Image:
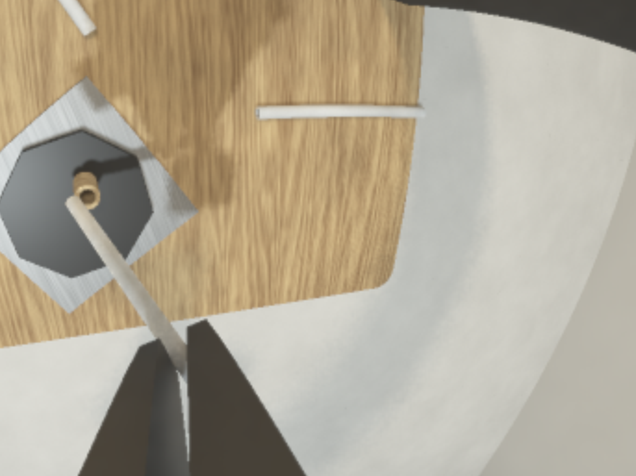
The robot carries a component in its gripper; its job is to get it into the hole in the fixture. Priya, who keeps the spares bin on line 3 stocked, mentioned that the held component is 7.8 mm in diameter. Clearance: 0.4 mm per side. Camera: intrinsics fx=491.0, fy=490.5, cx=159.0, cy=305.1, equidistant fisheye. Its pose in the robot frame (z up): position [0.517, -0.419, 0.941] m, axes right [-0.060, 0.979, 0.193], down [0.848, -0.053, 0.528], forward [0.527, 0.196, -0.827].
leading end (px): (73, 202)
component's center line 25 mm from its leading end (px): (90, 227)
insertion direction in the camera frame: [-0.19, -0.53, 0.83]
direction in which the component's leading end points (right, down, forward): [-0.46, -0.63, 0.63]
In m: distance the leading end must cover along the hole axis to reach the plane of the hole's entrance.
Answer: Hard to tell from this far: probably 0.0000 to 0.0060 m. A closer look would help.
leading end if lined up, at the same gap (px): (87, 198)
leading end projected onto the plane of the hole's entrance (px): (73, 201)
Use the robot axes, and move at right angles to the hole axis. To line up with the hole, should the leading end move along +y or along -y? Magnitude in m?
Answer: 0.0073 m +y
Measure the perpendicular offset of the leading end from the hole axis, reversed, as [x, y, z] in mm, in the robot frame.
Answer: [-1.8, 7.3, 0.0]
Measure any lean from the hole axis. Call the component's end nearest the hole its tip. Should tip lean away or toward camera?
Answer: away
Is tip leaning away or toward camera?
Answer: toward
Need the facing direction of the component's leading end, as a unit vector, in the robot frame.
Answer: [-0.18, -0.29, -0.94]
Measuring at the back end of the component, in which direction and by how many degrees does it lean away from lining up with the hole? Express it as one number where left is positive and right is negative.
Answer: -16°
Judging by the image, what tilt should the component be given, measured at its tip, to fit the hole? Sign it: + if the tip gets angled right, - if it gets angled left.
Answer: 16°
